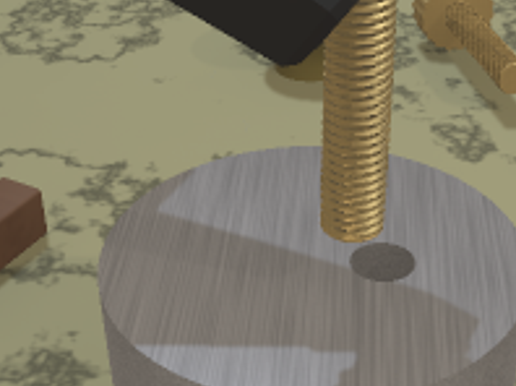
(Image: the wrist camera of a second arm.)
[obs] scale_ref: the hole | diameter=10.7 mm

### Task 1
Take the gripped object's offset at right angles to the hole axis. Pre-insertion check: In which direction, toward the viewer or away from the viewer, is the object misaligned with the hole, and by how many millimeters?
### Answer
Toward the viewer, 4.6 mm
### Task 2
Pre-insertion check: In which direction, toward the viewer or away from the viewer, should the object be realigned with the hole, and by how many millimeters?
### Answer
Away from the viewer, 4.6 mm
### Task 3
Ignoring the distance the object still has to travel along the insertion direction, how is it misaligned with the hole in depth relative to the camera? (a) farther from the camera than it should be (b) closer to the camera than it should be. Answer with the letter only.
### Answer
b
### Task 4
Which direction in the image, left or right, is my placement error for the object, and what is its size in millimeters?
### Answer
Left, 5.0 mm
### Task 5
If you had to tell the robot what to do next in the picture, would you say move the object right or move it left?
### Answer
I'd say move it right.
